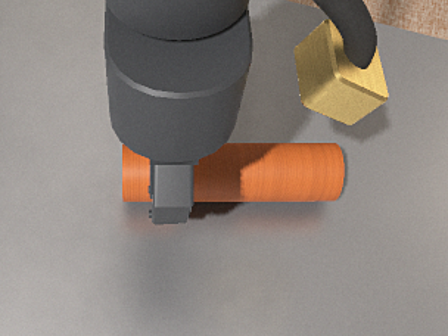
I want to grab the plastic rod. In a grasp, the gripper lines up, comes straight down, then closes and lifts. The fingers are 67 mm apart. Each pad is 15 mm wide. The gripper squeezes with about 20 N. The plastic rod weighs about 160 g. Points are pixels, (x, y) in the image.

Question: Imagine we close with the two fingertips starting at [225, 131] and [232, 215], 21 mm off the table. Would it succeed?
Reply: Yes.
